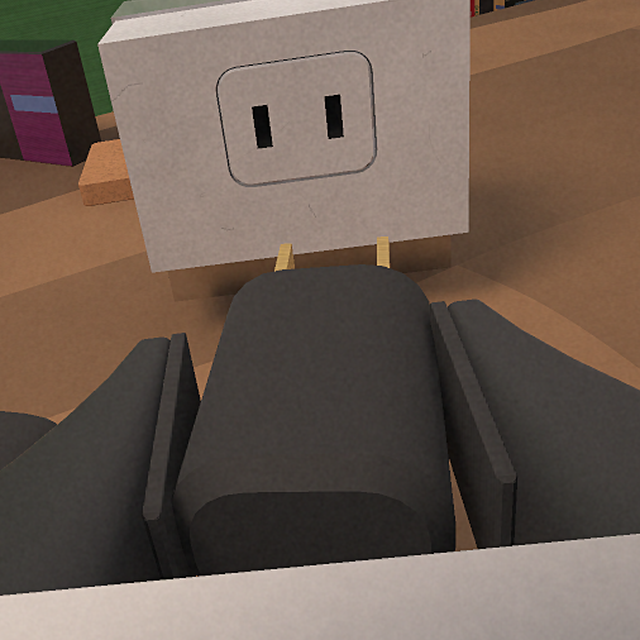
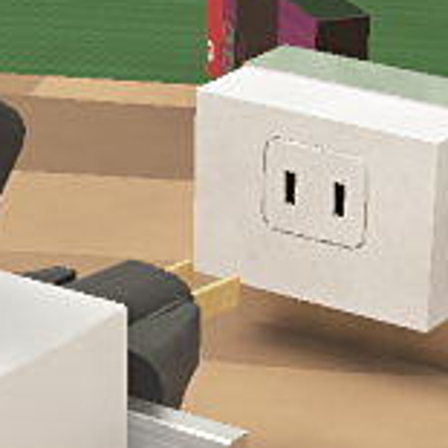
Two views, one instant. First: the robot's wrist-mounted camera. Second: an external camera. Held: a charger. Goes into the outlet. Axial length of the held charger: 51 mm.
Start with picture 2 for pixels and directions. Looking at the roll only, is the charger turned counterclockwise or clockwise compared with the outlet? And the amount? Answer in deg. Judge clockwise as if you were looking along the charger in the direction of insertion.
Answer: 0 degrees
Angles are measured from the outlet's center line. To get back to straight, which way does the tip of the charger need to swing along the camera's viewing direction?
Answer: Away from the camera
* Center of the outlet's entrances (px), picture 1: (298, 122)
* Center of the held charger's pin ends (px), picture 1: (335, 260)
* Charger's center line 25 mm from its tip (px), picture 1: (326, 366)
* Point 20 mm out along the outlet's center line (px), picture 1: (304, 161)
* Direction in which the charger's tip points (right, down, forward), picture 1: [0.13, -0.55, 0.82]
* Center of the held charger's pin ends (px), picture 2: (214, 281)
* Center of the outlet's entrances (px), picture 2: (314, 193)
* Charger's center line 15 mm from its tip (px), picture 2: (166, 301)
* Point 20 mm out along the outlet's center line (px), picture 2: (265, 219)
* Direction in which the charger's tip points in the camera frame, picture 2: [0.69, -0.34, 0.64]
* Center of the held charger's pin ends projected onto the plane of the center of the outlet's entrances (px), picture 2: (322, 222)
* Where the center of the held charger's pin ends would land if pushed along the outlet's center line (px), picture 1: (314, 153)
